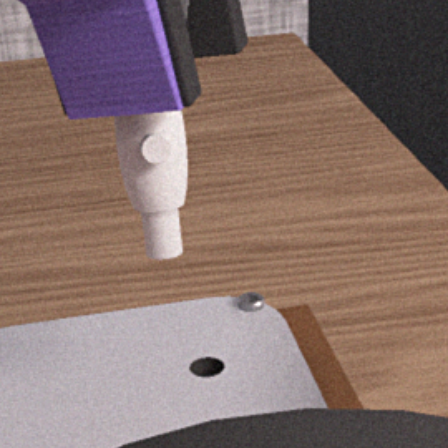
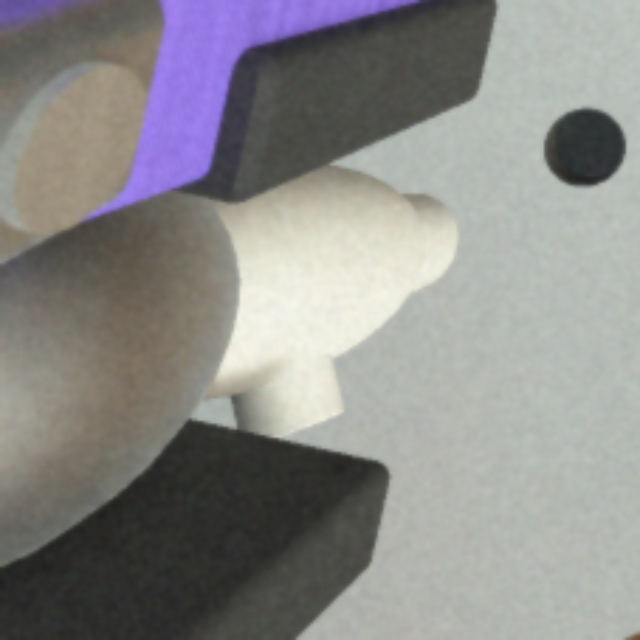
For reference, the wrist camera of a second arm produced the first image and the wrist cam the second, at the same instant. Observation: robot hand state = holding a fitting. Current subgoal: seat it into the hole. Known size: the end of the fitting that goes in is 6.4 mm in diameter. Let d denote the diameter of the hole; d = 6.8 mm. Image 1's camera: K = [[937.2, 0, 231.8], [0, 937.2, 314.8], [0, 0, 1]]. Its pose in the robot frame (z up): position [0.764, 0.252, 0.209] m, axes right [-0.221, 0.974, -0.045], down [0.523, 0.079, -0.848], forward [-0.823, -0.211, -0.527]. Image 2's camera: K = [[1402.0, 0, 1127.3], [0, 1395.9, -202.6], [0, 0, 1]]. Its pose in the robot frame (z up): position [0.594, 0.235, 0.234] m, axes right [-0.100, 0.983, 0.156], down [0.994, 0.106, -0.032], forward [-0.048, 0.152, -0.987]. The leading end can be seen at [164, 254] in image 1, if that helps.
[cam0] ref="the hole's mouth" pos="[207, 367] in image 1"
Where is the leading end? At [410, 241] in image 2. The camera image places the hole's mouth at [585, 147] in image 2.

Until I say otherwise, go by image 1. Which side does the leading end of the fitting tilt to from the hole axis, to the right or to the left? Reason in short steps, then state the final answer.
Leading end at [164, 254]
20 mm back along its center line: [151, 141]
If it were straight, that would be at [154, 147]
The difference has a component of 3.4 px to the left
At about 5.97 px/mm, that's 3.4 / 5.97 = 0.6 mm
Its tail end leans asin(0.6 / 20) = 2° that way, so its leading end points to the right
Final answer: right

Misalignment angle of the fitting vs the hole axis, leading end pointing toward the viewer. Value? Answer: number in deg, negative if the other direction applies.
12

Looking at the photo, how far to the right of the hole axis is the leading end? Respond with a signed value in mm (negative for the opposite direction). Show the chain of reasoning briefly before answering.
Leading end at [164, 254], hole at [207, 367]
Gap along the axis ≈ 24.8 mm
Pushed straight in, it lands at [175, 368]
Its miss has a component of 31.6 px to the left
Scale that way ≈ 5.24 px/mm
Offset = 31.6 / 5.24 = 6.0 mm
Final answer: -6.0
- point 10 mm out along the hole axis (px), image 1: [203, 322]
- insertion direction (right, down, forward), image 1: [0.05, 0.85, 0.53]
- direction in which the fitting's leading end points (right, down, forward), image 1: [0.09, 0.93, 0.35]
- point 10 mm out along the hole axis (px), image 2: [556, 174]
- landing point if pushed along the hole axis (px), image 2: [511, 160]
